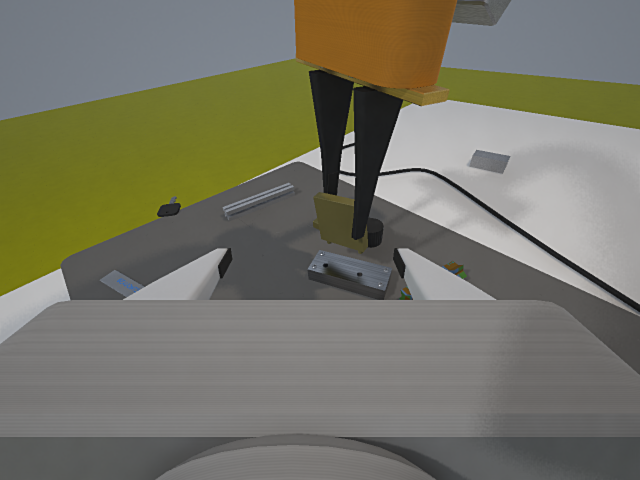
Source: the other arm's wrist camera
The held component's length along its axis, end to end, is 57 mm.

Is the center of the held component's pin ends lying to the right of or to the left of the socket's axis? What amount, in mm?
Right, 2.1 mm
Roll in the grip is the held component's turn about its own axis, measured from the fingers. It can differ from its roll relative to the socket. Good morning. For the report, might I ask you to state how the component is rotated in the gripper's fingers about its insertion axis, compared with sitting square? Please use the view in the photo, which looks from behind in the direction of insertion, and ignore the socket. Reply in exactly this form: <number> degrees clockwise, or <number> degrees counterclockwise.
25 degrees counterclockwise
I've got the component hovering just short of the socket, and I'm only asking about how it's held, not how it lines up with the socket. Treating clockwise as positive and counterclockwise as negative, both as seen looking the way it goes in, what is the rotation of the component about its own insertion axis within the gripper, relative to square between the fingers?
-25°
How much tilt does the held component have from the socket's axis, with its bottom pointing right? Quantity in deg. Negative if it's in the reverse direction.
6
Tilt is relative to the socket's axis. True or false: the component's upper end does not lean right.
true
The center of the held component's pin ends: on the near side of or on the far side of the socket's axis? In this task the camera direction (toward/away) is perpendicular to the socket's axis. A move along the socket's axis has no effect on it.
Far side
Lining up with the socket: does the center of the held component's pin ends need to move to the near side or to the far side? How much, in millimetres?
Near side, 14.2 mm
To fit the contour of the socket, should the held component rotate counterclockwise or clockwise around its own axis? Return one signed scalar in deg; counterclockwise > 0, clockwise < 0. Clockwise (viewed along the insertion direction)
11
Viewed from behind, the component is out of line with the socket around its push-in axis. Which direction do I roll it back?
Counterclockwise
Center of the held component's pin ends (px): (344,247)
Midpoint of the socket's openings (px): (342,269)
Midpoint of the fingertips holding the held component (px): (343,224)
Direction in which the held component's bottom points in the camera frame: [0.15, 0.77, 0.62]
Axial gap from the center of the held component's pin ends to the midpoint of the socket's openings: 17.0 mm
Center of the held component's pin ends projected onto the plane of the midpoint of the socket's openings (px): (344,259)
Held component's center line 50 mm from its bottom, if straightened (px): (345,205)
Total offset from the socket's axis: 14.4 mm
